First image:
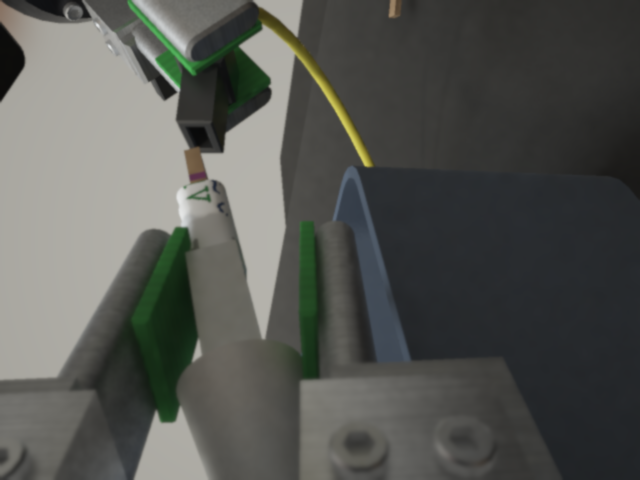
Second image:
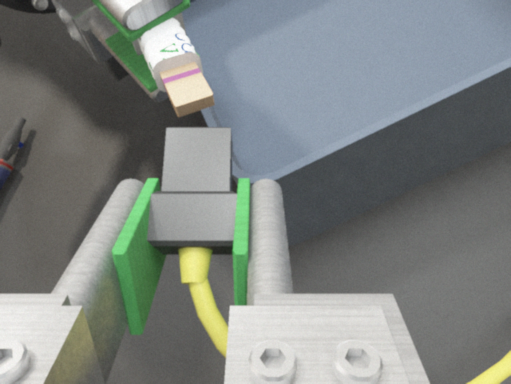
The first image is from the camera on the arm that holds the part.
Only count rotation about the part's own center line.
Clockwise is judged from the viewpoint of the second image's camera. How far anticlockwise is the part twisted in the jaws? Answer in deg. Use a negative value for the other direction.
-2

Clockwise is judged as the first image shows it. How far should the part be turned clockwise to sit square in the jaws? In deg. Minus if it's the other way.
2

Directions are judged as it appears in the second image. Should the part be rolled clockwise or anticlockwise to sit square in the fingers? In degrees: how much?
2° anticlockwise
